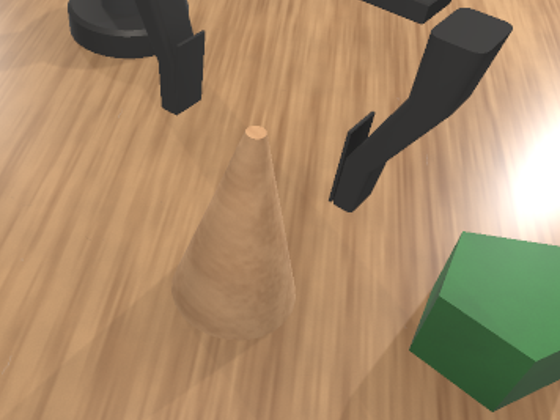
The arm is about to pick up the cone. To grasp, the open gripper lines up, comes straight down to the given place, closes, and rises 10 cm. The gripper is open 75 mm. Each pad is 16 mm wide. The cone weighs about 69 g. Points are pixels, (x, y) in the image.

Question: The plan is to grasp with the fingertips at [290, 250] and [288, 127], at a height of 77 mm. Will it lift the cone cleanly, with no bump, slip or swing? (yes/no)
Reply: no
